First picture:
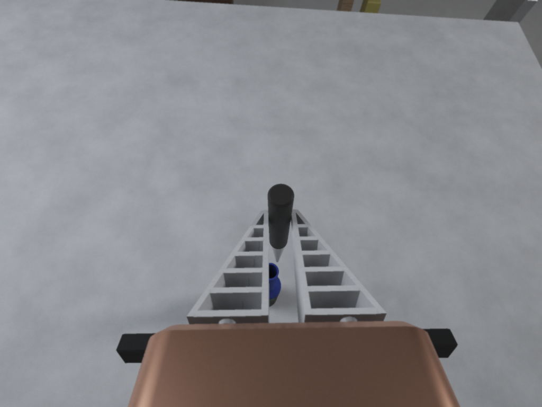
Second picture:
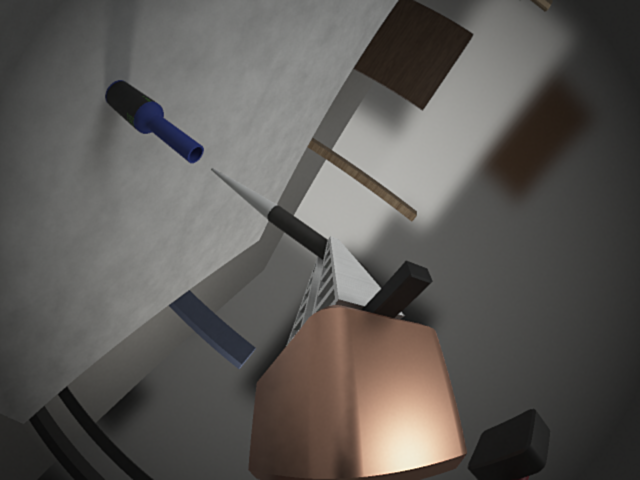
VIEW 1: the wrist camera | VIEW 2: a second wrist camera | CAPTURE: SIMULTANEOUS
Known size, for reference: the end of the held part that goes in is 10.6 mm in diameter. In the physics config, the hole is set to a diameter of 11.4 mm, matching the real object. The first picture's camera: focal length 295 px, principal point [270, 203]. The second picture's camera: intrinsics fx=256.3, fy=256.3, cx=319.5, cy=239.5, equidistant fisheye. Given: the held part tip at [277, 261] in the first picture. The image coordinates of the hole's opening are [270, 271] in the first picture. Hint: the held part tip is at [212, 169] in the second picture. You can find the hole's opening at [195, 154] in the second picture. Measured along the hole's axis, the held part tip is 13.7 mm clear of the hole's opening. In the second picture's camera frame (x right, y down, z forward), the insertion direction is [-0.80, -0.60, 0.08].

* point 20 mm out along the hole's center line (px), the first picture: [271, 265]
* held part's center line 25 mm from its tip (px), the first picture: [277, 252]
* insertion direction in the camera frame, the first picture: [-0.04, 0.43, 0.90]
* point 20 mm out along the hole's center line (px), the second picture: [214, 168]
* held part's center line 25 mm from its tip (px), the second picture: [237, 187]
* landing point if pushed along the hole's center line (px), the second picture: [199, 159]
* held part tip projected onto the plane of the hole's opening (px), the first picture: [276, 265]
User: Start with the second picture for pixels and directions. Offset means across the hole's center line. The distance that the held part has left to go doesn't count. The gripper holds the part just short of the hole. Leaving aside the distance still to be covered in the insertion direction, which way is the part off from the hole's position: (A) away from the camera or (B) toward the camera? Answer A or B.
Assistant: A
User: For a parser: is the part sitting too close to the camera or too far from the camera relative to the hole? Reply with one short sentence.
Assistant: It is too far from the camera.
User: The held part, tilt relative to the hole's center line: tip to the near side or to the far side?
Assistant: far side
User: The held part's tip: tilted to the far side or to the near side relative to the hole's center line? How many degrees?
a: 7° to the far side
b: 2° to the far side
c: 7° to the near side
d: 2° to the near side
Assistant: b
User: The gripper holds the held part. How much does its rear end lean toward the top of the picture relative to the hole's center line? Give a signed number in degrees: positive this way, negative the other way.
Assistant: 2
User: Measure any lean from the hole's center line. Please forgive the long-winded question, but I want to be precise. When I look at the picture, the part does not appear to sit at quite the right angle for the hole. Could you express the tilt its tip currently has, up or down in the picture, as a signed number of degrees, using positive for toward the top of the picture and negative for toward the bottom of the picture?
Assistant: -2°
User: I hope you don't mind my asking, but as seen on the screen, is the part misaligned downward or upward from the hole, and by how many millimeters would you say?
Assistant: Downward, 1 mm
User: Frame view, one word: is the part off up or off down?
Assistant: down
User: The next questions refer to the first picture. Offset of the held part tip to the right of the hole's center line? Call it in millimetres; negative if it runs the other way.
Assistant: 5
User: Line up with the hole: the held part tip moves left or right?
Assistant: left
